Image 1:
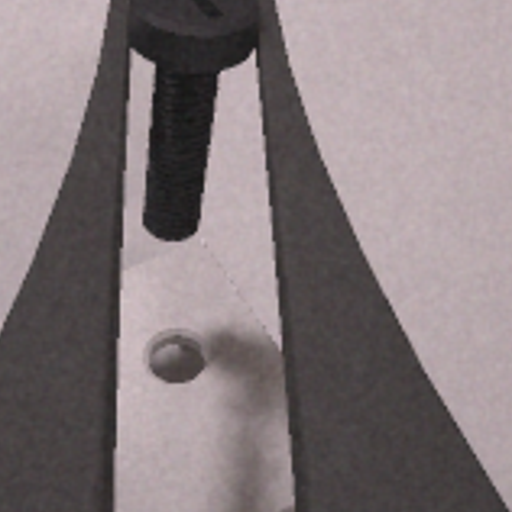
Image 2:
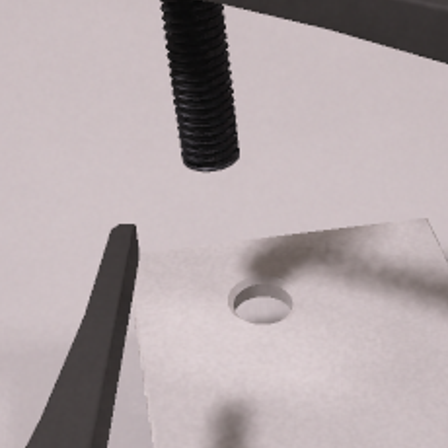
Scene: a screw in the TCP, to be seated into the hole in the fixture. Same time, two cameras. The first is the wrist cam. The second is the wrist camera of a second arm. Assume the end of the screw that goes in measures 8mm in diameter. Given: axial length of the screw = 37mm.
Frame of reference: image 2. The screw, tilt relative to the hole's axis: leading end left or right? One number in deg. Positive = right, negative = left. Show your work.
Leading end at [211, 159]
20 mm back along its center line: [193, 17]
If it were straight, that would be at [206, 27]
The difference has a component of 13.6 px left
At about 8.11 px/mm, that's 13.6 / 8.11 = 1.7 mm
Its back end leans asin(1.7 / 20) = 5° that way, so its leading end points right
Final answer: 5
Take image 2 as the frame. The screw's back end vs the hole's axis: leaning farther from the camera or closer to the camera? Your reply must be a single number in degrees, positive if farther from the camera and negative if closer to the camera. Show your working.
Leading end at [211, 159]
20 mm back along its center line: [193, 17]
If it were straight, that would be at [206, 27]
The difference has a component of 11.2 px farther from the camera
At about 3.93 px/mm, that's 11.2 / 3.93 = 2.8 mm
Its back end leans asin(2.8 / 20) = 8° that way, so its leading end points closer to the camera
Final answer: 8
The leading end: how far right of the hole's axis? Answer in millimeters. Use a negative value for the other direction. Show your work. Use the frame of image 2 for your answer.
Leading end at [211, 159], hole at [263, 299]
Gap along the axis ≈ 24.0 mm
Pushed straight in, it lands at [216, 290]
Its miss has a component of 47.1 px left
Scale that way ≈ 6.8 px/mm
Offset = 47.1 / 6.8 = 6.9 mm
Final answer: -6.9
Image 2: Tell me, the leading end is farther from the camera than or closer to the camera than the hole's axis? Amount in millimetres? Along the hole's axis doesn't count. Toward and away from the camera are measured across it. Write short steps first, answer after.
Image 2: leading end at [211, 159], hole at [263, 299]
Image 1: leading end at [170, 223], hole at [177, 356]
Let g be the gap along the axis, d the offset away from image 2's camera, and s the offset to the right in image 2
s ≈ -6.9 mm
In image 2 it looks 18.8 mm out along the axis: 0.73 g + 0.68 d + 0.02 s = 18.8
In image 1 it looks 0.2 mm across the axis (right is positive): 0.96 d + 0.26 s = 0.2
Solving: g = 24.0 mm, d = 2.1 mm
Final answer: 2.1 mm farther
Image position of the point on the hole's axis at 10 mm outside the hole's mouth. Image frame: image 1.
[174, 321]
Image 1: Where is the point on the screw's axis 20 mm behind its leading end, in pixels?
[183, 109]
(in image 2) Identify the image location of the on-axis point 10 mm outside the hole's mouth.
[263, 247]
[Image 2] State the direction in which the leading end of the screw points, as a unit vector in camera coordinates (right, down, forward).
[0.06, 0.86, 0.51]
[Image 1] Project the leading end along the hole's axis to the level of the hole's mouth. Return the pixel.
[176, 317]
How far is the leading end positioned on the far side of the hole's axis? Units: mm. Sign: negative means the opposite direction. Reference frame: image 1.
7.3
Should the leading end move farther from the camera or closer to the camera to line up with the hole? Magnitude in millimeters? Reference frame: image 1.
7.3 mm closer
